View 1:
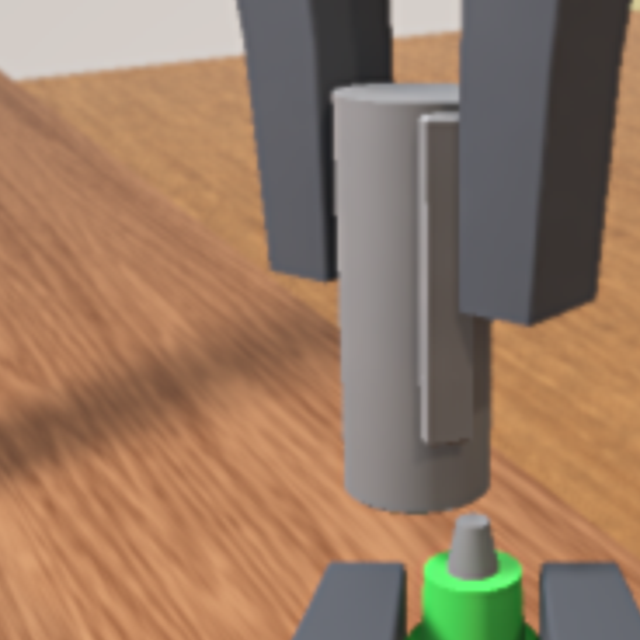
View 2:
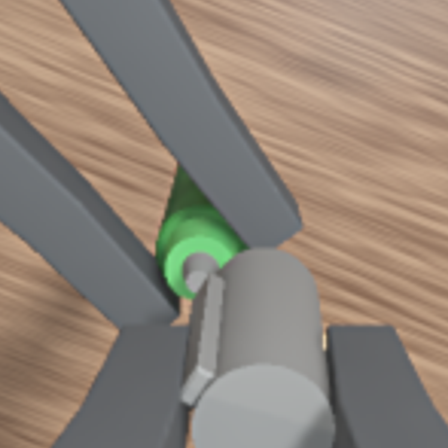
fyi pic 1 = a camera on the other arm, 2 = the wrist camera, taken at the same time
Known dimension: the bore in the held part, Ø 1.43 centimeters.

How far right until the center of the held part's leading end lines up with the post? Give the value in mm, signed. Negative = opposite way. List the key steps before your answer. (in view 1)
Leading end at (417, 485), post at (473, 520)
Gap along the axis ≈ 0.8 mm
Pushed straight on, it lands at (417, 491)
Its miss has a component of 54.9 px left
Scale that way ≈ 8.45 px/mm
Offset = 54.9 / 8.45 = 6.5 mm
So: 6.5

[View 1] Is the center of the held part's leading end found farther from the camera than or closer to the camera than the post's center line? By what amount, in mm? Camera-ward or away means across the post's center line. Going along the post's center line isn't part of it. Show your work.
View 1: leading end at (417, 485), post at (473, 520)
View 2: leading end at (263, 299), post at (198, 282)
Let g be the gap along the axis, d the offset away from view 1's camera, and s the offset to the right in view 1
s ≈ -6.5 mm
In view 1 it looks 4.3 mm out along the axis: 0.91 g + 0.42 d + 0.01 s = 4.3
In view 2 it looks 10.7 mm across the axis (right is positive): 0.74 d - 0.68 s = 10.7
Solving: g = 0.9 mm, d = 8.5 mm
So: 8.5 mm farther

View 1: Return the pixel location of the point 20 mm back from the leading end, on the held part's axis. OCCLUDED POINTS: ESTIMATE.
(416, 325)

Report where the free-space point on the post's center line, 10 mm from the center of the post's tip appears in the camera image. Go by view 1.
(473, 440)

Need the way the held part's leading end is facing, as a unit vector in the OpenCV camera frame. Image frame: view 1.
[-0.01, 0.92, 0.40]

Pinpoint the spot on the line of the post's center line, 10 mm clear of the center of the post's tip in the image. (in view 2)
(195, 303)

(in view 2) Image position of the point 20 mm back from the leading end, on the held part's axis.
(263, 348)

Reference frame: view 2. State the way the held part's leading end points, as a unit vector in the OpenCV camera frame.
[-0.02, -0.33, 0.94]

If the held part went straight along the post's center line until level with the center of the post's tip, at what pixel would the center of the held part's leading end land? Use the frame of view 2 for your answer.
(263, 297)
